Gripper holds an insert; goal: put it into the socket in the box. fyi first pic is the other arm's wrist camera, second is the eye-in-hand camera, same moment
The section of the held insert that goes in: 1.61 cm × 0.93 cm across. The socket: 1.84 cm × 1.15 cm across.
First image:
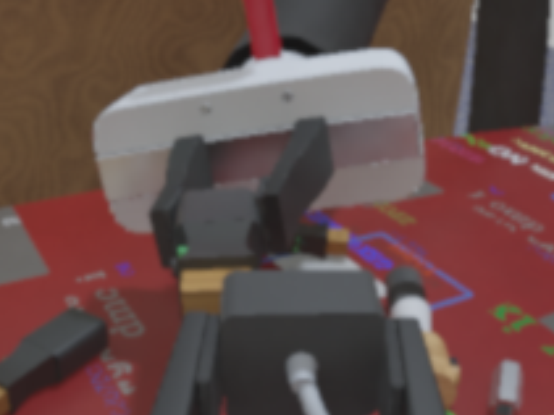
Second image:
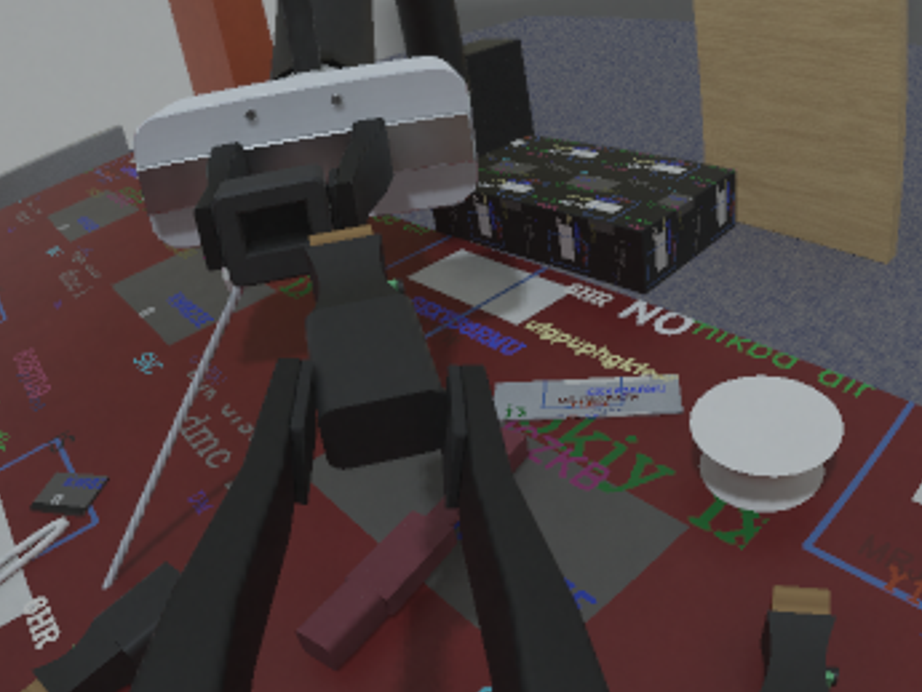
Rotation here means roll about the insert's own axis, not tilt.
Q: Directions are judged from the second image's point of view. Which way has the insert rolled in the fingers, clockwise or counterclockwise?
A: counterclockwise
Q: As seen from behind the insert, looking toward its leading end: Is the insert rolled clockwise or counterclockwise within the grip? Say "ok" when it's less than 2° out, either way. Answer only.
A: counterclockwise
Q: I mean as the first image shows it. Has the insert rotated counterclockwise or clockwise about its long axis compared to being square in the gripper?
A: clockwise
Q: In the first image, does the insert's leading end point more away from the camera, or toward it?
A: toward
